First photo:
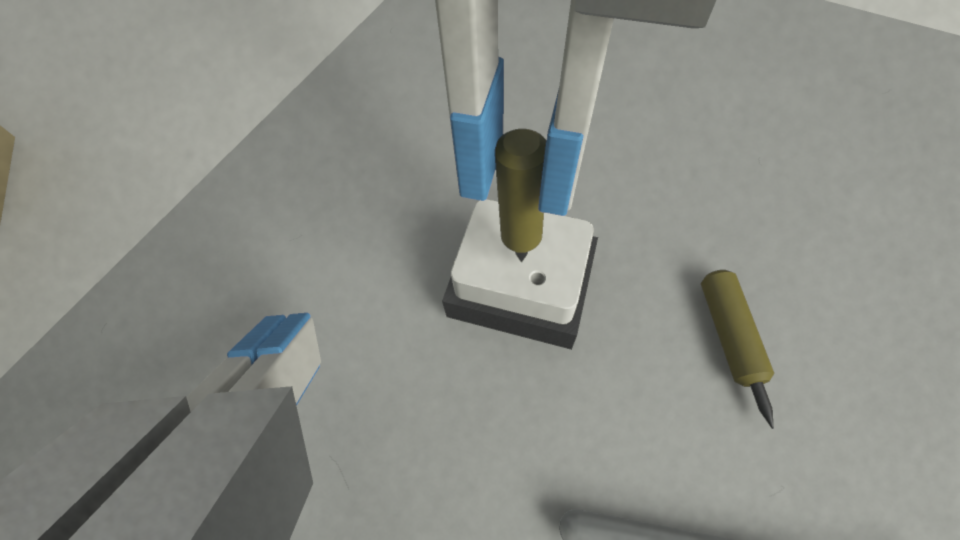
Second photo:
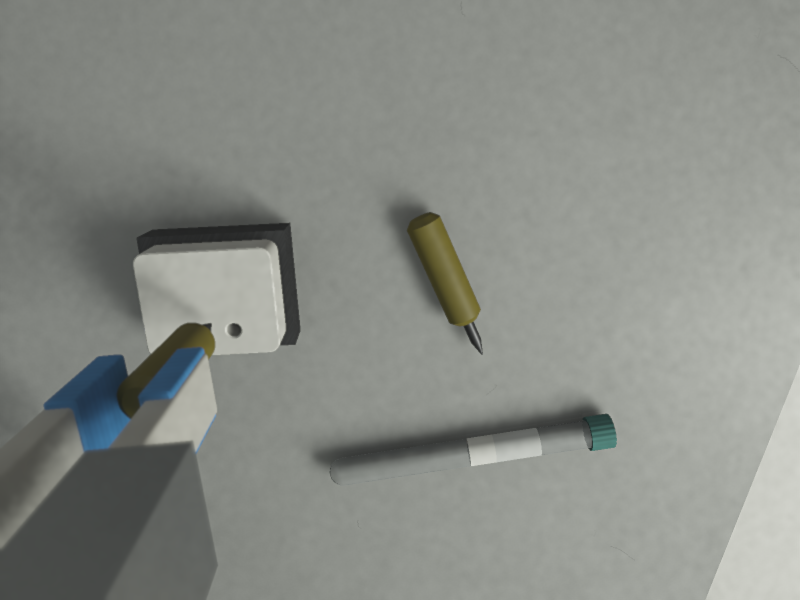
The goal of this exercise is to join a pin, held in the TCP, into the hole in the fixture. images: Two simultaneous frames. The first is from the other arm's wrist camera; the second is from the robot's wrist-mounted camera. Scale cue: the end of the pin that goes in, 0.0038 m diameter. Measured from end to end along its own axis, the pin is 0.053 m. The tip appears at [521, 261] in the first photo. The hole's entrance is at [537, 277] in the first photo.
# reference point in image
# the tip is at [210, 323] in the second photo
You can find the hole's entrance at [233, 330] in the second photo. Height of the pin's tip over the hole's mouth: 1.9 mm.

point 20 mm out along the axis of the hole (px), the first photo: [542, 244]
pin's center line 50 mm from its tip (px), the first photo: [521, 150]
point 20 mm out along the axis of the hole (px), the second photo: [217, 355]
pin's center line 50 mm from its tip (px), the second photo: [144, 398]
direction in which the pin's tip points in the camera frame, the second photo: [0.00, -0.29, 0.96]
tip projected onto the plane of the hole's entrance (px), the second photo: [212, 321]
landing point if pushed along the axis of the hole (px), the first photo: [521, 264]
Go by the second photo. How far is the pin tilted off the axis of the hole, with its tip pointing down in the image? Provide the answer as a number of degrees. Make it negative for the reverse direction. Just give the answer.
0
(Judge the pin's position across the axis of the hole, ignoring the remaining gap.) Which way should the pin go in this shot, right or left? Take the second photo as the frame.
It should go right.
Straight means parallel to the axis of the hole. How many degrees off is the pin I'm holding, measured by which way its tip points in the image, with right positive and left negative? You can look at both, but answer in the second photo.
2°
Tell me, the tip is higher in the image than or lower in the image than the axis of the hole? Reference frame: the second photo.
higher
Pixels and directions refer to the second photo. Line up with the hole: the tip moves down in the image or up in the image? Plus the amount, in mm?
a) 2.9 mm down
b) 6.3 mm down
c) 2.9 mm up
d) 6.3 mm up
a
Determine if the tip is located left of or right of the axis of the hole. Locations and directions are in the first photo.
left
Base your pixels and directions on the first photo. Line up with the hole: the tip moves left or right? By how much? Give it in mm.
right, 5.4 mm
